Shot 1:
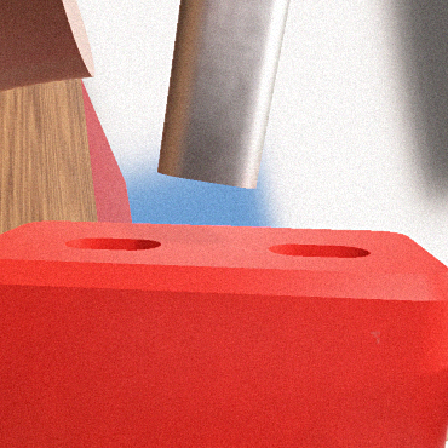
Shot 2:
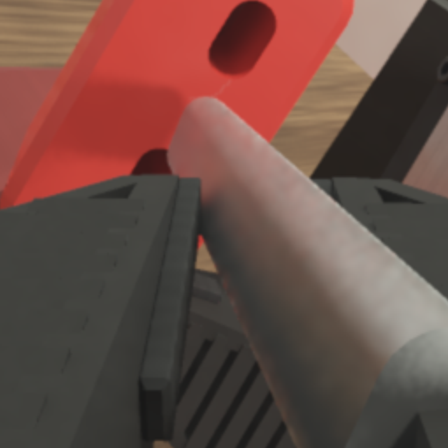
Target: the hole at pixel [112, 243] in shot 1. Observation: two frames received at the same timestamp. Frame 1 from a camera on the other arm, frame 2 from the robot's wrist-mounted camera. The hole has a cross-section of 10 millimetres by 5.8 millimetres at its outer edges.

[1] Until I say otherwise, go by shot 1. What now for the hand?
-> Swing the held piece's tail end 8° left, pivoting on its tip. Roll it 8° clockwise, as seen from its tail end. Move the held piece 9.4 mm left and 2.0 mm away from the camera. Then push it straight in.
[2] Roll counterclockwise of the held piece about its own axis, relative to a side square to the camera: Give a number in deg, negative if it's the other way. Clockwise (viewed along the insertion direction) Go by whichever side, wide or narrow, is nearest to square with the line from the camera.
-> 4
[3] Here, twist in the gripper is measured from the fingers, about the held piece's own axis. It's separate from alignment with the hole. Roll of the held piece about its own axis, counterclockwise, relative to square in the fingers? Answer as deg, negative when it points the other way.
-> -22
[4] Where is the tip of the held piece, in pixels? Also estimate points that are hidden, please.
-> (206, 179)
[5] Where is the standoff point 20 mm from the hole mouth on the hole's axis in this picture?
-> (106, 29)
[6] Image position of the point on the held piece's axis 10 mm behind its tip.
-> (224, 70)
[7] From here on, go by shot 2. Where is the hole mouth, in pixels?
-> (150, 184)
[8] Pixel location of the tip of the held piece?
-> (198, 138)
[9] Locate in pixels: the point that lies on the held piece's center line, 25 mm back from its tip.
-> (235, 190)
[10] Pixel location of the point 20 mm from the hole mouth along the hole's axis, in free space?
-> (154, 255)
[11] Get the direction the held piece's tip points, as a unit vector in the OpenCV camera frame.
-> [-0.17, -0.22, 0.96]
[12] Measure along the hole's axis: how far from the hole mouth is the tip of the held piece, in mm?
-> 6.7 mm
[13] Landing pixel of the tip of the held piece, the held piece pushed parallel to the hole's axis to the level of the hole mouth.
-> (194, 121)
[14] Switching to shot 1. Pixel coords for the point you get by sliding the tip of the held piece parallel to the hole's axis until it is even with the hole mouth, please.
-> (205, 247)
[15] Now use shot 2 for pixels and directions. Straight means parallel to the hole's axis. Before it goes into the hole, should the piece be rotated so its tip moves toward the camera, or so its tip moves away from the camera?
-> It should be rotated so its tip moves toward the camera.
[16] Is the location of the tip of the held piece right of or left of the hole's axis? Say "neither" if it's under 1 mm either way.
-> right
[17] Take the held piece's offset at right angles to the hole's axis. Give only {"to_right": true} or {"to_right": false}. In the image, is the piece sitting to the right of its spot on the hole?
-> {"to_right": true}
